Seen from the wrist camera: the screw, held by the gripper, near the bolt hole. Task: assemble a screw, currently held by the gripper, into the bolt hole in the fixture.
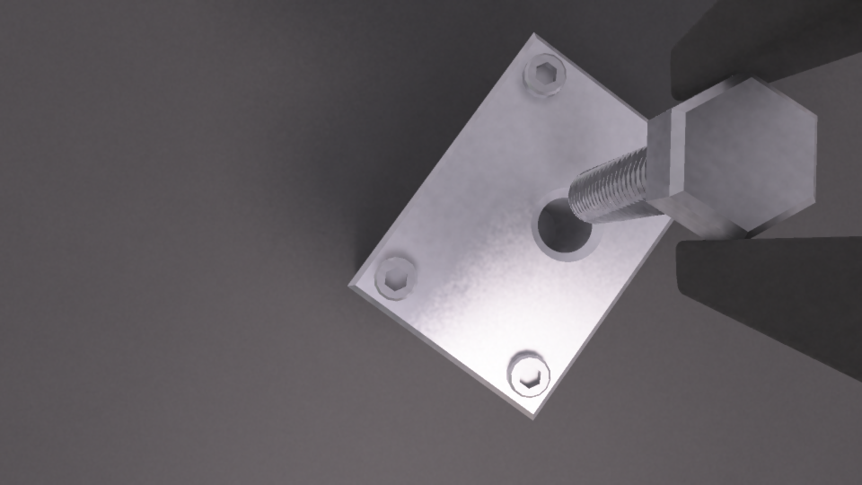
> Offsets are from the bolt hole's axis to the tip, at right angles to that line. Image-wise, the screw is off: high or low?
High
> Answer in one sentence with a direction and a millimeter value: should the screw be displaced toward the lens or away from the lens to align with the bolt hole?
It should be displaced 1.1 mm toward the lens.
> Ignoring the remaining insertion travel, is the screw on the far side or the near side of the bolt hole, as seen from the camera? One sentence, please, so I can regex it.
It is on the far side.
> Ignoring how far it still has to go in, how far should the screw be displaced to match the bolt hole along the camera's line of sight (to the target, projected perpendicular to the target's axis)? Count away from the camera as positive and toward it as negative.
-1.1 mm
